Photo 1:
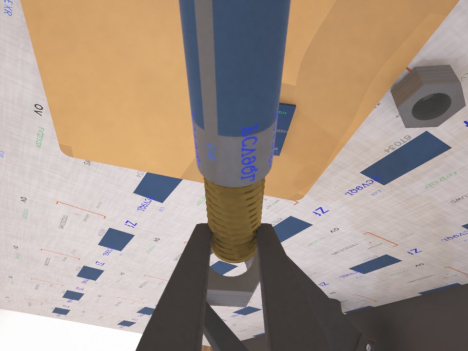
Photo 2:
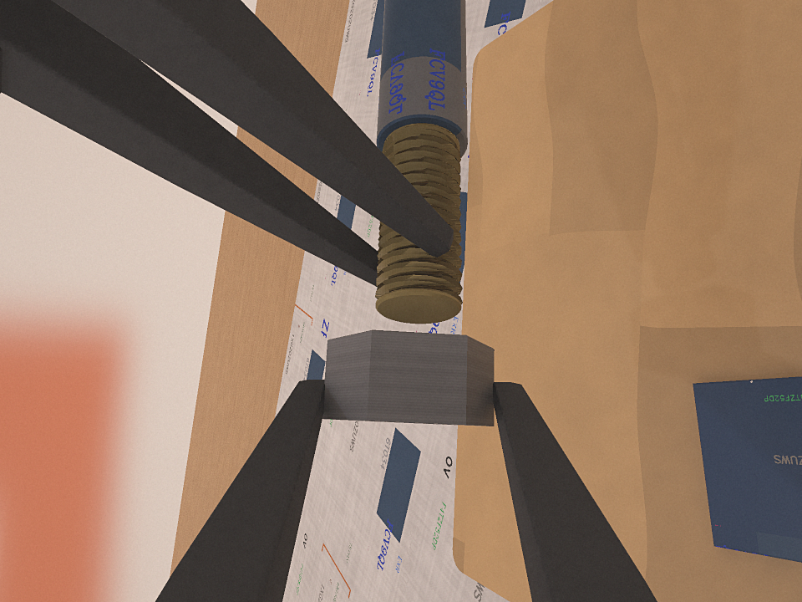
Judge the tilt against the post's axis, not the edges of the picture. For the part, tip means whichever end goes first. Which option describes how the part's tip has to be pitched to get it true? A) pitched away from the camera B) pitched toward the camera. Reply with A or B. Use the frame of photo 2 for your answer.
A
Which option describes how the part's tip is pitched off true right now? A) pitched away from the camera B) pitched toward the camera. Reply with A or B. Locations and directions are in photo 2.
B
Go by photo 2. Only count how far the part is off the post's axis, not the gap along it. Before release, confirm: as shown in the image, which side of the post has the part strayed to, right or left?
Left
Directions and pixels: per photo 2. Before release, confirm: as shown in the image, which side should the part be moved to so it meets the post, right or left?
Right
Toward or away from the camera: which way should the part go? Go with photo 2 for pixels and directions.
Toward the camera
